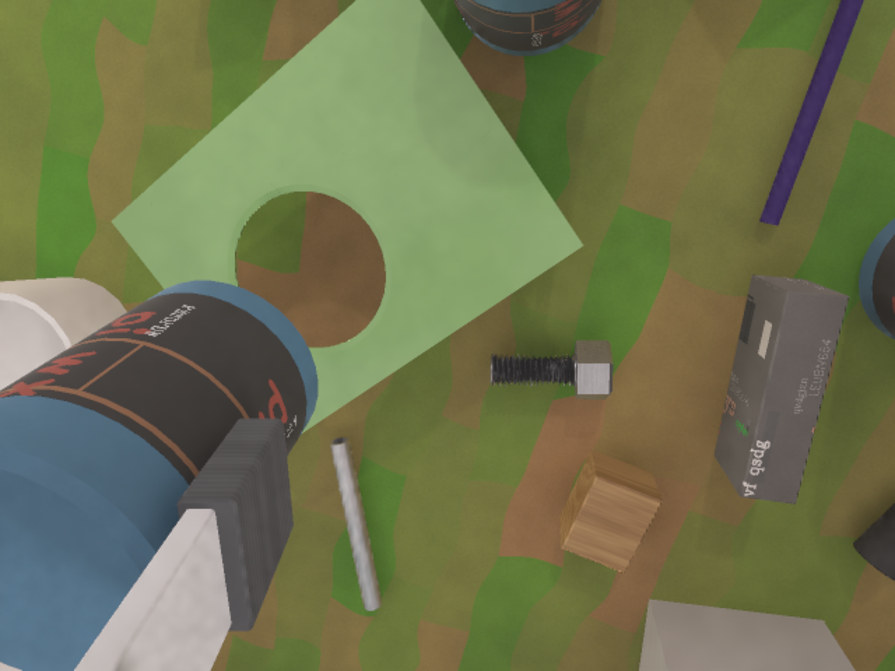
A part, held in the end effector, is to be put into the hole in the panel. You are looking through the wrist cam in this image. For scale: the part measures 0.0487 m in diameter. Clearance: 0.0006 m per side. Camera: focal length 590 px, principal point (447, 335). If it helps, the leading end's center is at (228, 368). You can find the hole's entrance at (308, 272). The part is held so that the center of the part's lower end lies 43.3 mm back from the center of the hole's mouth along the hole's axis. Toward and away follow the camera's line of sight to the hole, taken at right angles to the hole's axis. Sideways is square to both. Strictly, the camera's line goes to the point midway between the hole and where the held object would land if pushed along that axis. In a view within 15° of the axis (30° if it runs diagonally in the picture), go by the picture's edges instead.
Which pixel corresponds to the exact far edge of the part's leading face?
(164, 398)
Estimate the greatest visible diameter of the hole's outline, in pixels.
162 px
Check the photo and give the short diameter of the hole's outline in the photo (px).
146 px
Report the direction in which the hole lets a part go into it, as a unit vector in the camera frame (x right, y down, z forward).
[0.15, -0.25, 0.96]
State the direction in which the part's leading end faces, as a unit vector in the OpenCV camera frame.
[0.14, -0.42, 0.90]
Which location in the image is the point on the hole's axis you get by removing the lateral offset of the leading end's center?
(241, 299)
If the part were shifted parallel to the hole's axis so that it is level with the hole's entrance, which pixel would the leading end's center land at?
(295, 327)
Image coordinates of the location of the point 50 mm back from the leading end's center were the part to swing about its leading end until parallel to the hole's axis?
(82, 457)
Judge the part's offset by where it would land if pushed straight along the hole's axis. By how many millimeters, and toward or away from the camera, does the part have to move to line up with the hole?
12.9 mm toward the camera.
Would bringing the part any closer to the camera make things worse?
No
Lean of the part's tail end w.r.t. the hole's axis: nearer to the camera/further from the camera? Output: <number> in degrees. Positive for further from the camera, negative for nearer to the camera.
4.5
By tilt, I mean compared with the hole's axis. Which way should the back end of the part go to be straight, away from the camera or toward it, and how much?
Toward the camera, 4.5 degrees.
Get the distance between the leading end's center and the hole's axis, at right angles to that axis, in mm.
18.6 mm
